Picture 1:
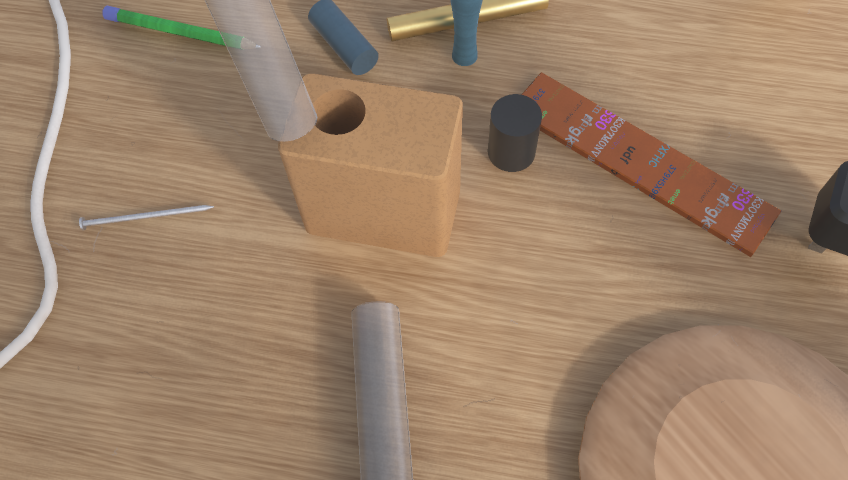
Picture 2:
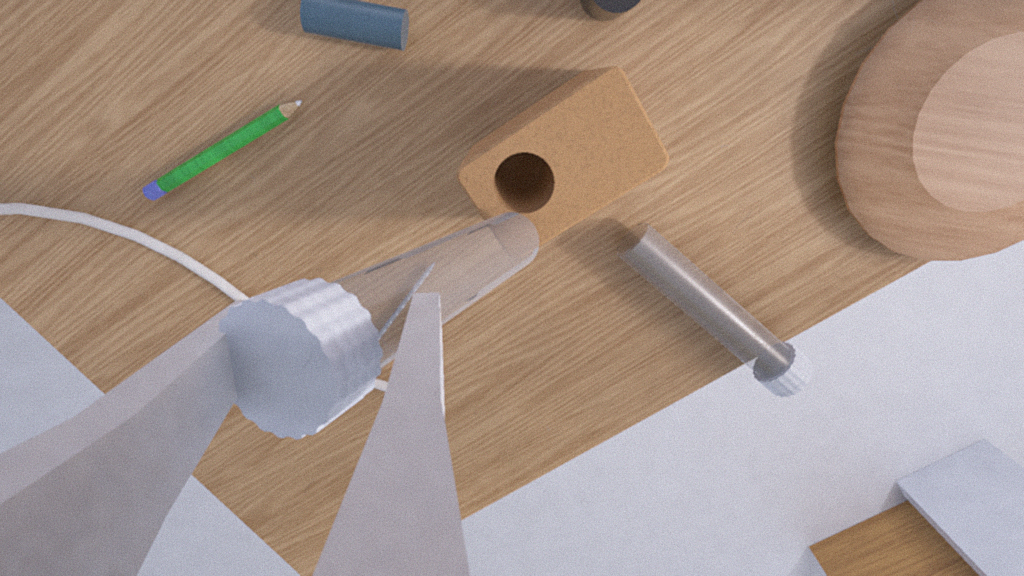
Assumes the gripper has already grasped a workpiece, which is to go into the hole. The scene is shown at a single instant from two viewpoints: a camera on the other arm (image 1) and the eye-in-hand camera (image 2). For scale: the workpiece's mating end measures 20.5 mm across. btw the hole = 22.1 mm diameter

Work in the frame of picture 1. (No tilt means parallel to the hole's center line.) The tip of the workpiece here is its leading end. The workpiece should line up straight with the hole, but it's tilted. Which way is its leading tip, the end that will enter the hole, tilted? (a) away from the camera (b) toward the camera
b

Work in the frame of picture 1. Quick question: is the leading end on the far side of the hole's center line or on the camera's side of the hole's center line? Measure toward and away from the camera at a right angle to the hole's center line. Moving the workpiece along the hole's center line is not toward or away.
camera's side

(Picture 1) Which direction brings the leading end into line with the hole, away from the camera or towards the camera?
away

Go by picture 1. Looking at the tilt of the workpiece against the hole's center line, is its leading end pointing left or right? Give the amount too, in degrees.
7° right

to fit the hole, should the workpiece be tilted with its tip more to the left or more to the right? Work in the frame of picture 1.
left

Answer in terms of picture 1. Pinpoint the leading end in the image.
(292, 125)

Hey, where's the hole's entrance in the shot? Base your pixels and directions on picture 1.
(338, 111)

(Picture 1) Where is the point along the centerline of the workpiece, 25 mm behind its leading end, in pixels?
(269, 73)

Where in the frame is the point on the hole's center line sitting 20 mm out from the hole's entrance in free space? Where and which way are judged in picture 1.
(331, 80)

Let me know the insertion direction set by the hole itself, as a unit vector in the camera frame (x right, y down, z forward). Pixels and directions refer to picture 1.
[0.02, 0.45, 0.89]

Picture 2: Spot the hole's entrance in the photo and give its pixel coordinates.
(524, 183)

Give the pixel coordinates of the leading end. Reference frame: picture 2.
(512, 240)

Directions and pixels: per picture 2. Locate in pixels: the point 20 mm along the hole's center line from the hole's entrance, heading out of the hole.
(525, 194)

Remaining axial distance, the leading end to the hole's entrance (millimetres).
6.4 mm

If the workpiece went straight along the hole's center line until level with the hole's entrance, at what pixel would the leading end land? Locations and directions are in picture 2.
(512, 235)

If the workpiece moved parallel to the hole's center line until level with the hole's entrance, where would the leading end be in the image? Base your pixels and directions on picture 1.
(295, 135)
